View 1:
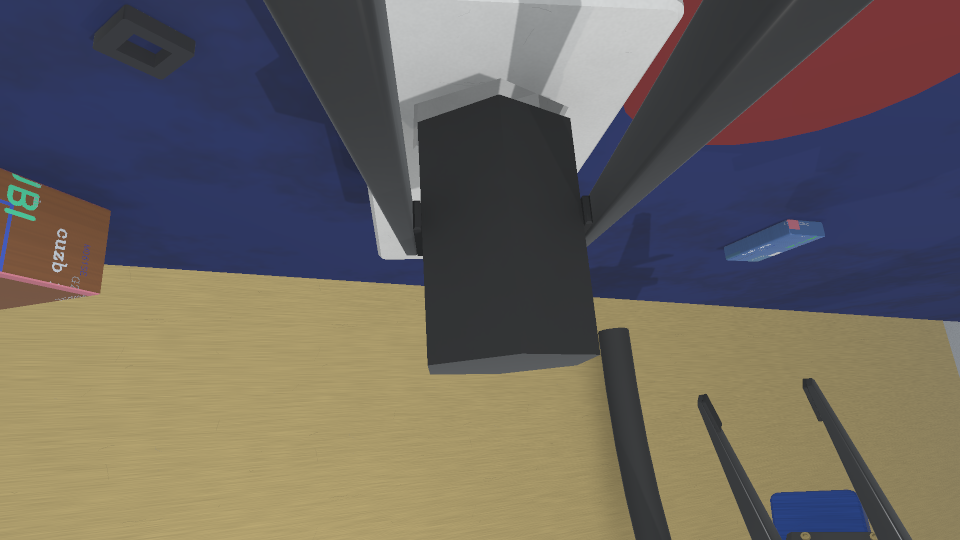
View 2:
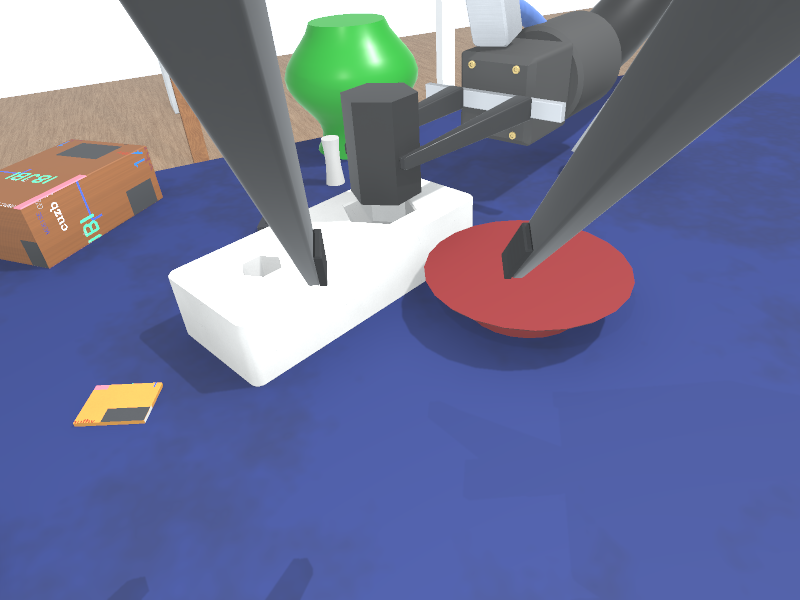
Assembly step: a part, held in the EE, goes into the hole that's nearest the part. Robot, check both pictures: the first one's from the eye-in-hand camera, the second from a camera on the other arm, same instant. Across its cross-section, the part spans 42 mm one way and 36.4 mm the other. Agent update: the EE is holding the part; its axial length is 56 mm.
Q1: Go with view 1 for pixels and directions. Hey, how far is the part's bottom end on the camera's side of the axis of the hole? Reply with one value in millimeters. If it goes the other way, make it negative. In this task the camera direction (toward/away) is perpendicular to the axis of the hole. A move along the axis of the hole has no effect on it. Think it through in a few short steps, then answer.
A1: View 1: leading end at (491, 142), hole at (486, 129)
View 2: leading end at (385, 191), hole at (379, 207)
Let g be the gap along the axis, d the offset away from view 1's camera, and s the offset to the right in view 1
s ≈ 0.9 mm
In view 1 it looks 3.2 mm out along the axis: 0.87 g + 0.5 d = 3.2
In view 2 it looks 8.9 mm out along the axis: 0.9 g - 0.34 d - 0.26 s = 8.9
Solving: g = 7.6 mm, d = -6.8 mm
Answer: 6.8
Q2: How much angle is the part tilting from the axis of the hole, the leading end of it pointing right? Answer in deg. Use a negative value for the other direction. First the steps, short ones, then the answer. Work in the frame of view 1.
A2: Leading end at (491, 142)
50 mm back along its center line: (507, 337)
If it were straight, that would be at (506, 337)
The difference has a component of 1.0 px right
At about 4.35 px/mm, that's 1.0 / 4.35 = 0.2 mm
Its tail end leans asin(0.2 / 50) = 0° that way
Answer: 0
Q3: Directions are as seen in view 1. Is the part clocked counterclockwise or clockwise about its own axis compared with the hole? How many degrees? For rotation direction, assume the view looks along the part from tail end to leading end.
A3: 4° counterclockwise
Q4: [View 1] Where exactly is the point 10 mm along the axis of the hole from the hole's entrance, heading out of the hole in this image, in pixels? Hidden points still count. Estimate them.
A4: (489, 163)
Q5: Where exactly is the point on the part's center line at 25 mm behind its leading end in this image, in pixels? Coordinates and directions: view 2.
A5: (382, 150)
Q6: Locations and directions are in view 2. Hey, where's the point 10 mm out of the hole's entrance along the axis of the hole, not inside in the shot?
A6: (377, 191)
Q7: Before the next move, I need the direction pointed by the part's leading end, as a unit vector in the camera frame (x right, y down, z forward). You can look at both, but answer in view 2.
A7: [0.05, 0.81, 0.58]
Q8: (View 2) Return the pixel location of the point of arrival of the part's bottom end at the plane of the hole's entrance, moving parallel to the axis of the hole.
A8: (386, 203)
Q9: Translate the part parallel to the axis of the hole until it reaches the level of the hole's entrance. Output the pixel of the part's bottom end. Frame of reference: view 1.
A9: (489, 116)
